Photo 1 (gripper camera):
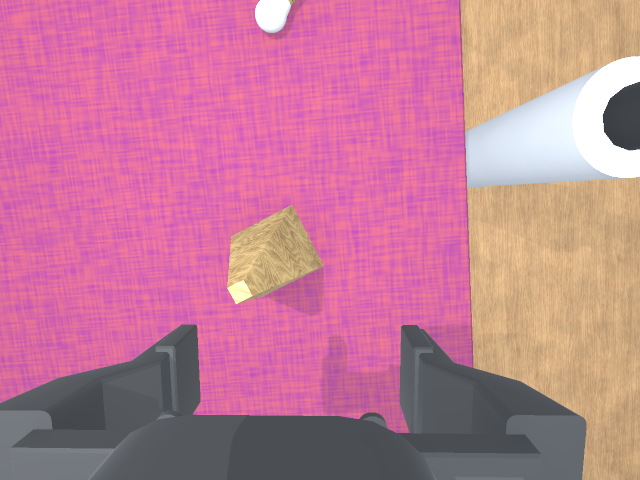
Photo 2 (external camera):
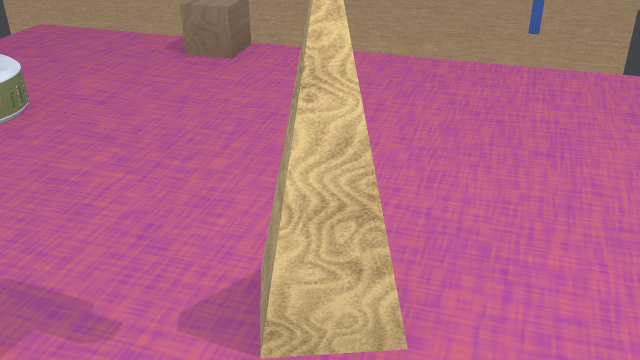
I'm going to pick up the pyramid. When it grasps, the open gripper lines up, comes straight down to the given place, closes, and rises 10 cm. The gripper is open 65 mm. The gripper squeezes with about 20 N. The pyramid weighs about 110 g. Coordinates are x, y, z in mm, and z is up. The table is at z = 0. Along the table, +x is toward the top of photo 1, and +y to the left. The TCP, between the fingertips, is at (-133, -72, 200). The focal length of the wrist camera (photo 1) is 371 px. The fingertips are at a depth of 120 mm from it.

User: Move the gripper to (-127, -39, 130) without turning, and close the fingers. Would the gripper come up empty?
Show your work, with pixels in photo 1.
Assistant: Open fingertips: (182, 290) and (309, 290)
Their height above the table: 130 mm
Way in: clear.
The fingers overlap it by 6 mm from their tips.
Width at the pads: 14 mm
Once gripped, the pads press on it about 15° from head-on.
Weight: about 110 g
Center of mass: (270, 259), 0 mm horizontally from the middle of where it's gripped
The pads can hold that.
Answer: No.

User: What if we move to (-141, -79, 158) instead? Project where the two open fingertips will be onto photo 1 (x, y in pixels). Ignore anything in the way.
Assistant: (250, 338) and (399, 339)

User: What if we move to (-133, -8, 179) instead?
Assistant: (54, 338) and (222, 338)

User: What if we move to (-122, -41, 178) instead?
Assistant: (136, 309) and (306, 310)

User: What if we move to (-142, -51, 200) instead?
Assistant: (138, 388) and (335, 390)

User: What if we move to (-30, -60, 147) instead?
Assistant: (206, 82) and (356, 79)

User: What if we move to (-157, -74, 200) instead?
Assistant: (208, 432) and (404, 434)

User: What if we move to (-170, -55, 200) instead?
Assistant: (154, 468) and (346, 470)

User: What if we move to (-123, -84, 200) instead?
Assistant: (237, 334) and (440, 335)
